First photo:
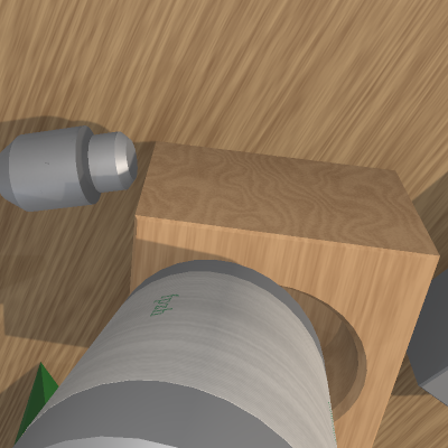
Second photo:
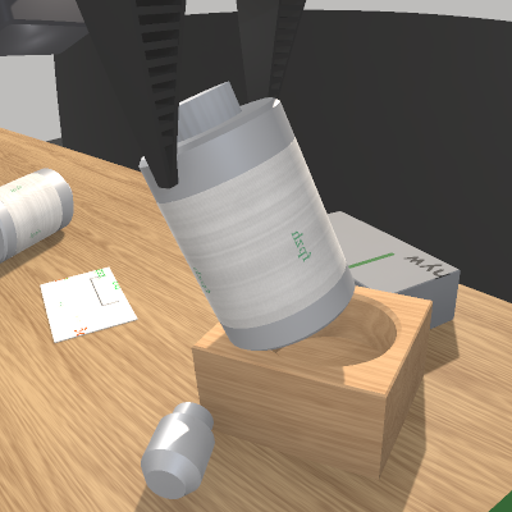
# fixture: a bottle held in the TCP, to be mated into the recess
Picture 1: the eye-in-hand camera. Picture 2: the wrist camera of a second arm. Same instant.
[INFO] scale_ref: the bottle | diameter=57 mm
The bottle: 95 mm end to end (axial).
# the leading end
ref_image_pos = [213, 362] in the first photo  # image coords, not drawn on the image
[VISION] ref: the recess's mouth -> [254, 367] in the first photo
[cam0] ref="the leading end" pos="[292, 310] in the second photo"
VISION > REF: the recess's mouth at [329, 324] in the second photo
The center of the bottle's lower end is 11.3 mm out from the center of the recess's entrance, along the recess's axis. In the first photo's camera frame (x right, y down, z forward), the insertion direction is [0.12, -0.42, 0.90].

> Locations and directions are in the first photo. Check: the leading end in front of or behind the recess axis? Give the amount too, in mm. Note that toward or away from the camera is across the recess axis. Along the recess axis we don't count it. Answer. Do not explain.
in front, 13 mm
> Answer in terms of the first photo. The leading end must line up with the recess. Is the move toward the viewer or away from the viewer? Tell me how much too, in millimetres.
away, 13 mm
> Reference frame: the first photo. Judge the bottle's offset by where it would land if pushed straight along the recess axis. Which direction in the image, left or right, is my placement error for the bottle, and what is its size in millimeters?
Left, 11 mm
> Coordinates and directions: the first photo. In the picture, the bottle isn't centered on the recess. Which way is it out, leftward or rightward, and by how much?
Leftward, 11 mm
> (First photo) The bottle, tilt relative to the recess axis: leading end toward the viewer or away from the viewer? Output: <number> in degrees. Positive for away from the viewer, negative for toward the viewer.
+21
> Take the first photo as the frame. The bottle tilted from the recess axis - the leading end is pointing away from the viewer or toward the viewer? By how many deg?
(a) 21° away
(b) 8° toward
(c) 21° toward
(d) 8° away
a
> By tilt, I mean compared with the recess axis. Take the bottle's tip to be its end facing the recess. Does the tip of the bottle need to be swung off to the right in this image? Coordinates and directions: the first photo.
No.
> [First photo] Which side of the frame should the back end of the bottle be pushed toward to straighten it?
Right
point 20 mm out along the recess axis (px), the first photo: [257, 429]
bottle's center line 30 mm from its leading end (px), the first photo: [196, 427]
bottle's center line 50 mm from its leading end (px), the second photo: [241, 203]
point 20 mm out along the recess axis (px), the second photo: [330, 283]
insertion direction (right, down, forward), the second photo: [-0.03, 0.87, 0.49]
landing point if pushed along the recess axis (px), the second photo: [292, 333]
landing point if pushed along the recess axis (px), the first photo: [215, 331]
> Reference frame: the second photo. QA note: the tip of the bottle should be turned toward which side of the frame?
Left
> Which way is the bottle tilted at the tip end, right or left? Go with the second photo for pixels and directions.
Right
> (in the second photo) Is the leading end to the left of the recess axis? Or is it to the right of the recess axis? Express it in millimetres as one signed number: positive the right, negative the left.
-16
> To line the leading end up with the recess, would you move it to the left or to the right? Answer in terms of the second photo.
right
